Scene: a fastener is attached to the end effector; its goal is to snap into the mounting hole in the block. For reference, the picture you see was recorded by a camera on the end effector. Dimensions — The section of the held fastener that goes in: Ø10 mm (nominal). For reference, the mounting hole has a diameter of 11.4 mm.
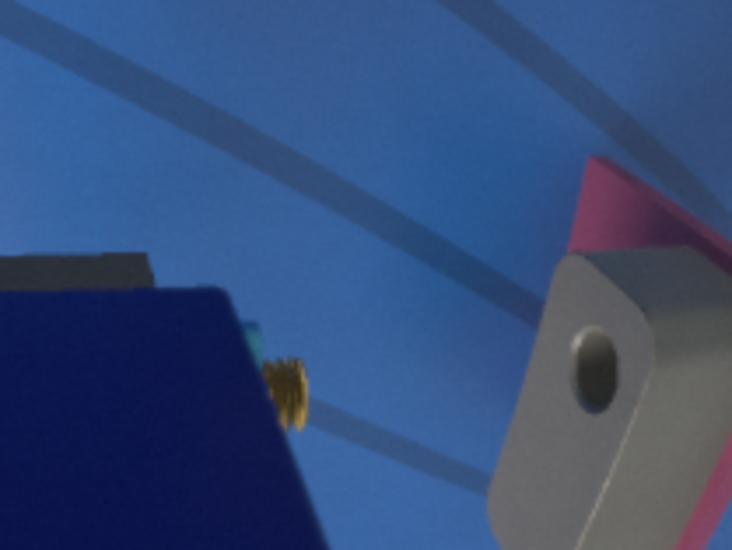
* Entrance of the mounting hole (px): (592, 369)
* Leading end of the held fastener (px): (301, 393)
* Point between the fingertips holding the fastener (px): (56, 371)
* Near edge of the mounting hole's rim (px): (615, 367)
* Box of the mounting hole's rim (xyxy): [571, 330, 615, 409]
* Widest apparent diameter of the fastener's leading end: 74 px
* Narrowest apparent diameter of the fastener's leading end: 14 px
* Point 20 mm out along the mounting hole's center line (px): (477, 382)
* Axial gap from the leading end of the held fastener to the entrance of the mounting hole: 45.0 mm
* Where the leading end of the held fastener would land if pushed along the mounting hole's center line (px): (588, 368)
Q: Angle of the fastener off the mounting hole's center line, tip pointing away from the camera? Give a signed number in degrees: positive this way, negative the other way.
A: -5.4
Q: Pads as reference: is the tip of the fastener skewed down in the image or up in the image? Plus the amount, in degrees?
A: Unclear from this view: somewhere between 10.0 degrees up and 28.0 degrees down. A closer look or another angle would help.
